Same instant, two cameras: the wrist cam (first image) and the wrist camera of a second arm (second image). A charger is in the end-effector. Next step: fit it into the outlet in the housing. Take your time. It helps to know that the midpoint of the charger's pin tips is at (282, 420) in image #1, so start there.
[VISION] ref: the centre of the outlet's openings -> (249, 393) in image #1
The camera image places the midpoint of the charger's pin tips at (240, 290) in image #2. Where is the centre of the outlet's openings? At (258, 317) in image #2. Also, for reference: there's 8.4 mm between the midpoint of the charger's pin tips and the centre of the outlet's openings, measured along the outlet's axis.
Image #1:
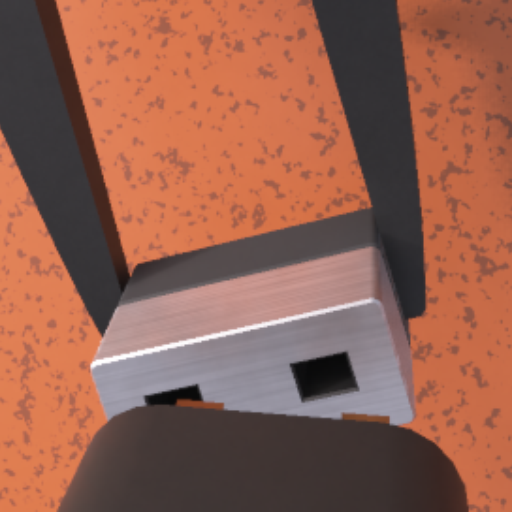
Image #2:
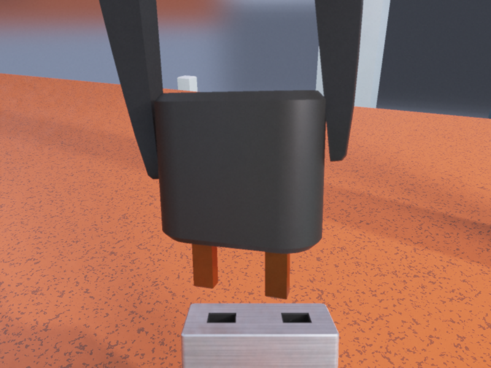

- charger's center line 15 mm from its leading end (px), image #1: (272, 481)
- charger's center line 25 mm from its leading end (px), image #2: (239, 208)
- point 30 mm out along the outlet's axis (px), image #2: (259, 219)
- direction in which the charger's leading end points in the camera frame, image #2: [0.01, 0.98, 0.22]
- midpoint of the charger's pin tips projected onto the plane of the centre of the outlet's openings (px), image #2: (240, 317)
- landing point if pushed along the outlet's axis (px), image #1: (286, 386)
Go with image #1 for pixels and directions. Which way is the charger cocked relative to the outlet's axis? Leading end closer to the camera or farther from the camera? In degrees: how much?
4 deg farther
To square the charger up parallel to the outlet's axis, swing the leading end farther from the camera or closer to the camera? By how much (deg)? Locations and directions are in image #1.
4 deg closer
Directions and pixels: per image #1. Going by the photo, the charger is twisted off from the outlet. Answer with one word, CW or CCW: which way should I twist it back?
CCW
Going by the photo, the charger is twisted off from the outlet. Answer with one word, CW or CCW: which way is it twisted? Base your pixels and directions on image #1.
CW
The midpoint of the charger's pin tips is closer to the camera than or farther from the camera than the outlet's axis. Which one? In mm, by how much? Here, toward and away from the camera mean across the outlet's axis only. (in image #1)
2 mm closer
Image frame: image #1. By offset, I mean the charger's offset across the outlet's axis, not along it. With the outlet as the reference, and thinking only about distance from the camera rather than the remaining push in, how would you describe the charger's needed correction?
Further from the camera
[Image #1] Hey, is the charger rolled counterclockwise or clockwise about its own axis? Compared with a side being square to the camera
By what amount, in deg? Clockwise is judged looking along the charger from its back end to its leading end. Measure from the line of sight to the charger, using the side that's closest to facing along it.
8 deg counterclockwise
